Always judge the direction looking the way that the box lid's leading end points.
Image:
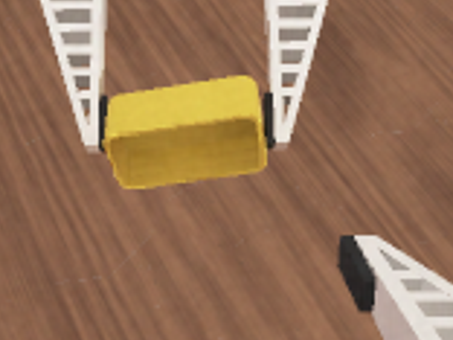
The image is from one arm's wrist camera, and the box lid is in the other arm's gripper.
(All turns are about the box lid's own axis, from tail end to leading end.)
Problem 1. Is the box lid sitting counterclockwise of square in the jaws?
No
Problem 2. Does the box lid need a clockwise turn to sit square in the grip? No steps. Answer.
No
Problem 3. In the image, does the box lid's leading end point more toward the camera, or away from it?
Toward
